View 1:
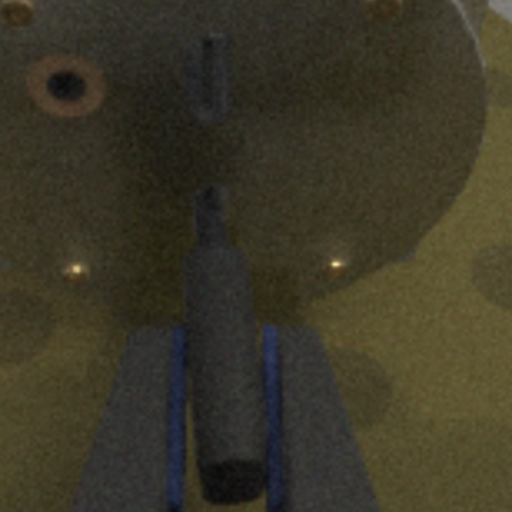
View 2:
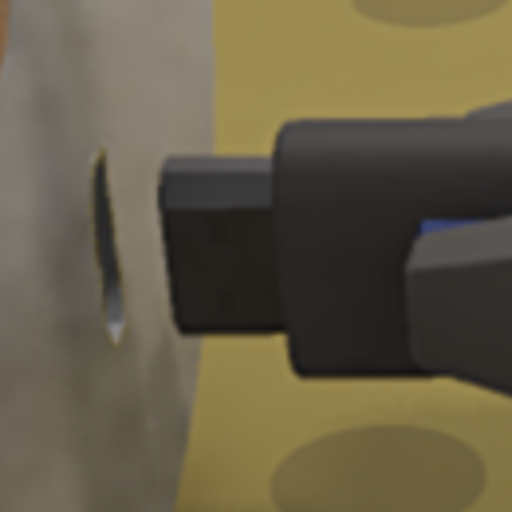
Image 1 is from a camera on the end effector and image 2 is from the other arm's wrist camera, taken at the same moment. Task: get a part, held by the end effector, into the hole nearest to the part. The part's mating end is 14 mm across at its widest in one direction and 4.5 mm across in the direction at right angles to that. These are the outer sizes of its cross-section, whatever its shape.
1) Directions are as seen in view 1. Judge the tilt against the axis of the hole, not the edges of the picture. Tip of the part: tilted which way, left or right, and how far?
3.1° to the left
